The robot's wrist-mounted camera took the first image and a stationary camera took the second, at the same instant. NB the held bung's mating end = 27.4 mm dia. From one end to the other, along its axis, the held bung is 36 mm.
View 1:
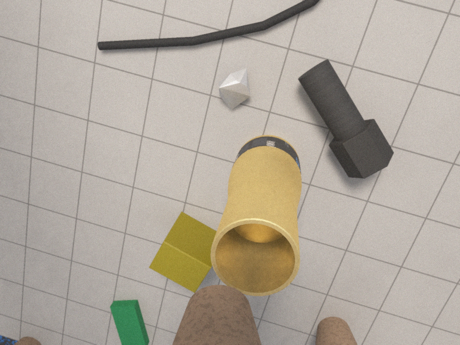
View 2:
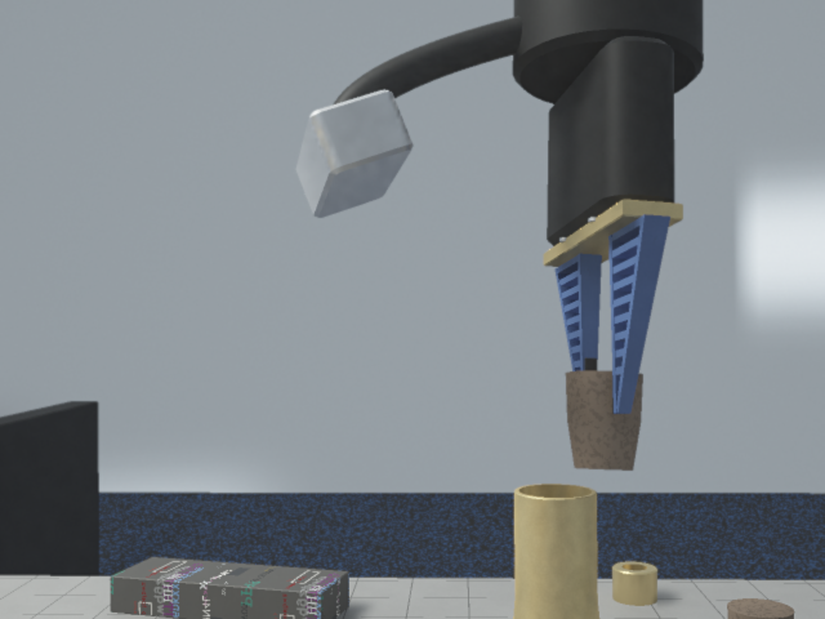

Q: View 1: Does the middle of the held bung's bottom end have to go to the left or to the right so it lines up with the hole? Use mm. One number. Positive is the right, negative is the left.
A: 8.7

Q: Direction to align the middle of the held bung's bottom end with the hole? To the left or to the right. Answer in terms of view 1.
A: right

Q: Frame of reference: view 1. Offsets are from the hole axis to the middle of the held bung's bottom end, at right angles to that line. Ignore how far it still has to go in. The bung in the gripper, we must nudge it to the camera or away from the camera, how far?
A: To the camera, 16.6 mm.

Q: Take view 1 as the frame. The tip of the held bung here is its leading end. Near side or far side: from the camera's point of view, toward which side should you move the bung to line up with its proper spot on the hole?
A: Near side

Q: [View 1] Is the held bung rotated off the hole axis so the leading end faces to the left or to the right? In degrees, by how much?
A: left, 8°

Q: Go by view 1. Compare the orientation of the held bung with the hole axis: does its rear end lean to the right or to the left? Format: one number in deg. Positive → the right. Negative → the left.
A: 8

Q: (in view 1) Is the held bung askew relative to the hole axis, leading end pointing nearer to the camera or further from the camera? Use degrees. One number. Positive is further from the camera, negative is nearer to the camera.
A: -3

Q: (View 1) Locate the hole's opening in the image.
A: (254, 259)

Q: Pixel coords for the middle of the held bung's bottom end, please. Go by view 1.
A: (218, 309)

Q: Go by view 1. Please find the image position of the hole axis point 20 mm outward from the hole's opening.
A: (249, 295)

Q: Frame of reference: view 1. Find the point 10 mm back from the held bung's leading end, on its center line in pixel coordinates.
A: (217, 333)

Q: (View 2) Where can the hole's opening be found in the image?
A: (555, 490)

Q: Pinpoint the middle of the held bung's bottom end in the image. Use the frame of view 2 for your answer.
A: (603, 469)

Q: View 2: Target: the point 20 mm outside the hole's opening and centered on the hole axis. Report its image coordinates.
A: (554, 438)

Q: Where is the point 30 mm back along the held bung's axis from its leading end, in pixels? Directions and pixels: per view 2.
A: (603, 389)

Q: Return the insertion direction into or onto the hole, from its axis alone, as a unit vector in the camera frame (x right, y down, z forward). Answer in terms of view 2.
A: [0.01, 1.00, -0.01]

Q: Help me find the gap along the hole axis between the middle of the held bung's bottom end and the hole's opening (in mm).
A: 9.4 mm

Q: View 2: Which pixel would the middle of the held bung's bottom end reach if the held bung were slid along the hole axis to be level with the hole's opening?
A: (603, 494)

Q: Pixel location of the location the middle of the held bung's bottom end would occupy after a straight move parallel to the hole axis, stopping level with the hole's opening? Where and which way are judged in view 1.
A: (223, 292)

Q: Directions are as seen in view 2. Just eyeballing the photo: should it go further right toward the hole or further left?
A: It should go further left.

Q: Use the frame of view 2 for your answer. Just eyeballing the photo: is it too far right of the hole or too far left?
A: It's too far right.

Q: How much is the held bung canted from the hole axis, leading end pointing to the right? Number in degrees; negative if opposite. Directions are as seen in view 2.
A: -1
